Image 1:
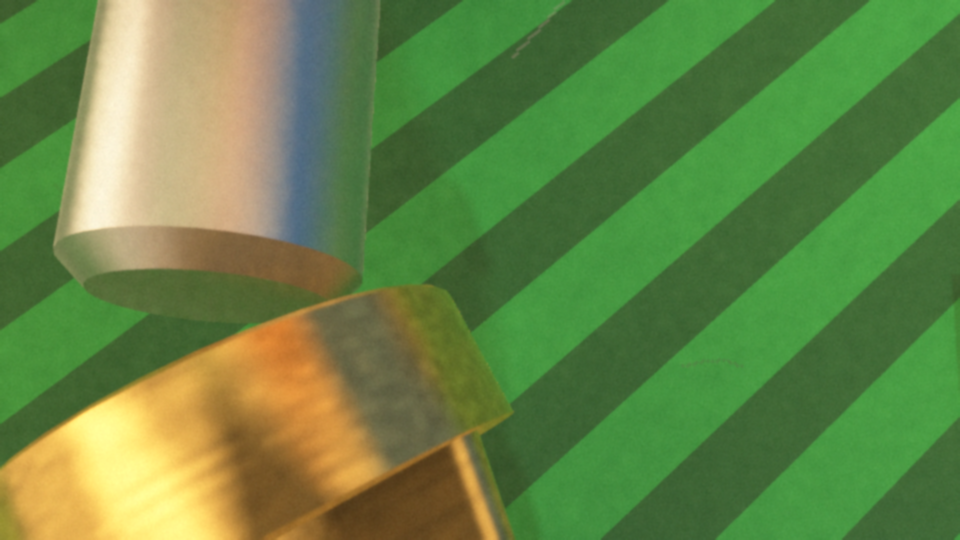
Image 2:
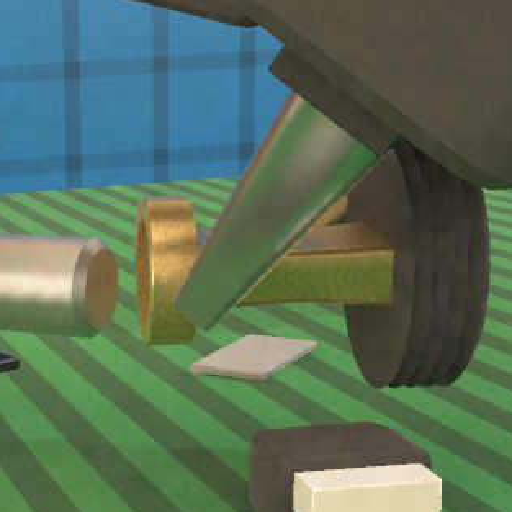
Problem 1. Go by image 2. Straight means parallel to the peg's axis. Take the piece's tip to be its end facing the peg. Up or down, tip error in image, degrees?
Down 6°
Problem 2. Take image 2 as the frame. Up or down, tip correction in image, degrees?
Up 6°
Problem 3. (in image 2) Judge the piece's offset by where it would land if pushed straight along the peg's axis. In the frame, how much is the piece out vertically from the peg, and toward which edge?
3.9 mm, toward the top edge
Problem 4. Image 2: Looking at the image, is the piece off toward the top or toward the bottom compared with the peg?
It's off toward the top of the image.
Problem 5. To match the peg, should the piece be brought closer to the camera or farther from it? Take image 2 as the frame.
Closer
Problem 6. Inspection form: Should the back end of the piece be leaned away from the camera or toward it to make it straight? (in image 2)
The back end should be leaned 29° toward the camera.
